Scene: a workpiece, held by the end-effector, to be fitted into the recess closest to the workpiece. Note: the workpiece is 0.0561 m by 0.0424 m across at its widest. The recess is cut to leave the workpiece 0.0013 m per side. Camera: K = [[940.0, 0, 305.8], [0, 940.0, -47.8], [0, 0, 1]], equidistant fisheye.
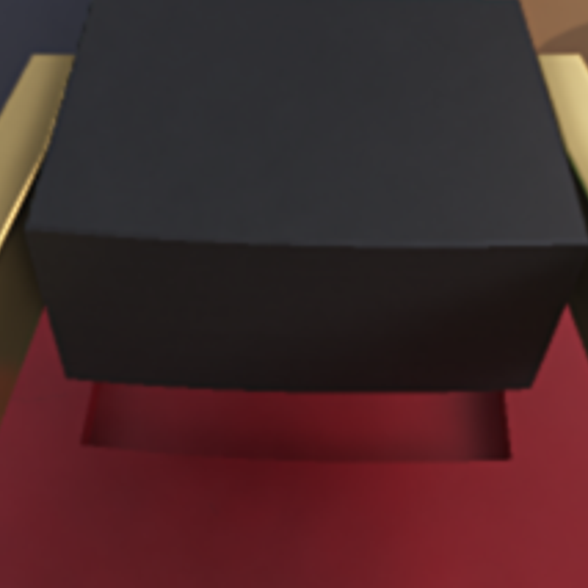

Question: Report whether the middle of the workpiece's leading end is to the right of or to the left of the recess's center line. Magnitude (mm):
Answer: 0.0 mm
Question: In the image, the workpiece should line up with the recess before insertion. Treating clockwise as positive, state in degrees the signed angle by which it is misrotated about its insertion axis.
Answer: -2.1°
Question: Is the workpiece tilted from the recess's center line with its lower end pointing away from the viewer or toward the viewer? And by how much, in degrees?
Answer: away, 1.2°
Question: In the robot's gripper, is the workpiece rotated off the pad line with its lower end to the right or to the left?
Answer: left
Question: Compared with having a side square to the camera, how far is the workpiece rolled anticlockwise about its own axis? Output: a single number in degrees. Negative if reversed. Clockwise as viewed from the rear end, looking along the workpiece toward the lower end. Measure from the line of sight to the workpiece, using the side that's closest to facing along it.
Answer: +2.3
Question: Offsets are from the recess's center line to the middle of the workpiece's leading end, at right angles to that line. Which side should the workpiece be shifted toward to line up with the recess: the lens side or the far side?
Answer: the far side
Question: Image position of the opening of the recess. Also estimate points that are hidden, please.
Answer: (301, 329)
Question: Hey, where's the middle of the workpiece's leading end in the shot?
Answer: (300, 258)
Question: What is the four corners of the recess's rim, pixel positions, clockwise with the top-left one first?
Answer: (131, 211), (483, 221), (512, 460), (79, 444)
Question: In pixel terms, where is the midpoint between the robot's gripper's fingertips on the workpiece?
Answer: (306, 107)
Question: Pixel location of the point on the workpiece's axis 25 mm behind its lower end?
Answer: (308, 125)
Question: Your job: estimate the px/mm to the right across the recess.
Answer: 6.7
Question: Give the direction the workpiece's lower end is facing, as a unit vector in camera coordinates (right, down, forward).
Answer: [-0.04, 0.84, 0.55]
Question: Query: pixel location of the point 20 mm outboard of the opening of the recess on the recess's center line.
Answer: (300, 244)
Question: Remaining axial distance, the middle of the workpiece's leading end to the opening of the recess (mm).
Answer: 18.8 mm
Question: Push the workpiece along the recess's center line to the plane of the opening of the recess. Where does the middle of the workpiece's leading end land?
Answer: (301, 337)
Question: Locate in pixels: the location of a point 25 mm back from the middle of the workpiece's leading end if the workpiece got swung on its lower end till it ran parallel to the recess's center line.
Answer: (299, 121)
